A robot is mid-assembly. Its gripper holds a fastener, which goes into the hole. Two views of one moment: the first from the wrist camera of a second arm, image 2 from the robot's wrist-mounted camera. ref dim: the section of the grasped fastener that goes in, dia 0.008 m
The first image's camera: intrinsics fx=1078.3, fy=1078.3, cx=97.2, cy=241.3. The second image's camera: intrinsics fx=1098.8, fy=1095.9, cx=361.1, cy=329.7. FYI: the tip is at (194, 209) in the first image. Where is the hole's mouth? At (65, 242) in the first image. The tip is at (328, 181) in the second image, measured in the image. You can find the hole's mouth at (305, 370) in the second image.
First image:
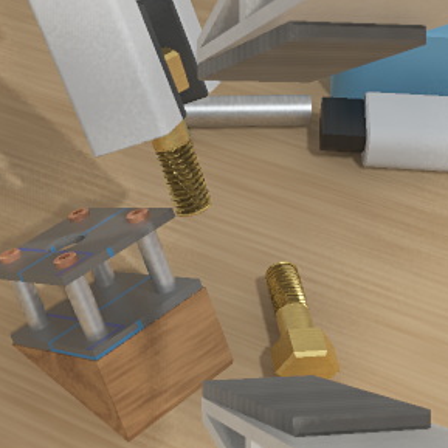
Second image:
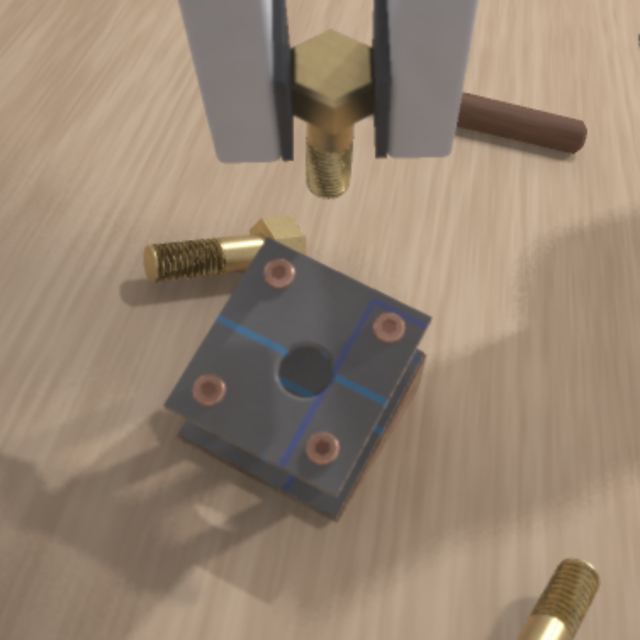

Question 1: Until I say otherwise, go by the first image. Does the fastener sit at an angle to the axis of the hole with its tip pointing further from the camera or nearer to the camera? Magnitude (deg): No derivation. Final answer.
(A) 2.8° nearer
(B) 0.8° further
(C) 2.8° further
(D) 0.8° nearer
C

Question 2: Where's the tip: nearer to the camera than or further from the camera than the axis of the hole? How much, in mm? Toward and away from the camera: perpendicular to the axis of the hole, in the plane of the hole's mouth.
Nearer, 20.0 mm

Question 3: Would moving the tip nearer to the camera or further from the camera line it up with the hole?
Further
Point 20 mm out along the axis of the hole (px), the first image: (31, 161)
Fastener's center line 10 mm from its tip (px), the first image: (179, 164)
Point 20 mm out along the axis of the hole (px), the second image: (302, 327)
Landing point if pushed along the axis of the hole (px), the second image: (328, 186)
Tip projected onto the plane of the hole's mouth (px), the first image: (197, 217)
